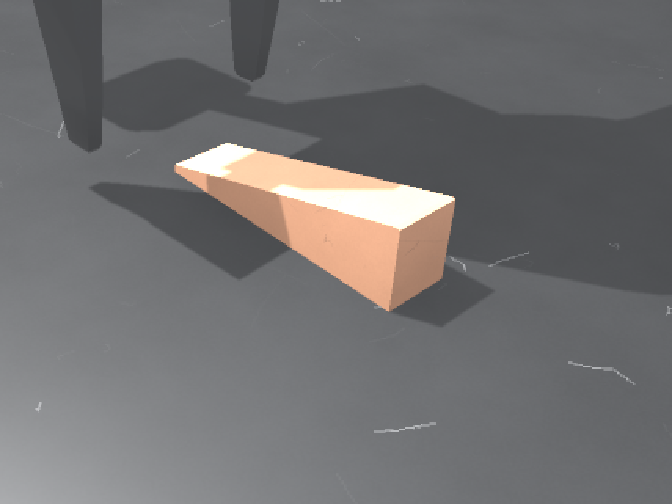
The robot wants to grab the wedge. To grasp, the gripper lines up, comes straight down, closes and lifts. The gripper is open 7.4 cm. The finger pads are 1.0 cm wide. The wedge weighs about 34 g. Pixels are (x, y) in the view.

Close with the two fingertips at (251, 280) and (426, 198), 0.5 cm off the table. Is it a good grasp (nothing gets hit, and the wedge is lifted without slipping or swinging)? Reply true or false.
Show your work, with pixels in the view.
Way in: clear.
The fingers overlap it by 1.8 cm from their tips.
Width at the pads: 2.4 cm
Once gripped, the pads press on it head-on.
Weight: about 34 g
Center of mass: (329, 213), 0.8 cm horizontally from the middle of where it's gripped
The pads can hold that.
Answer: true
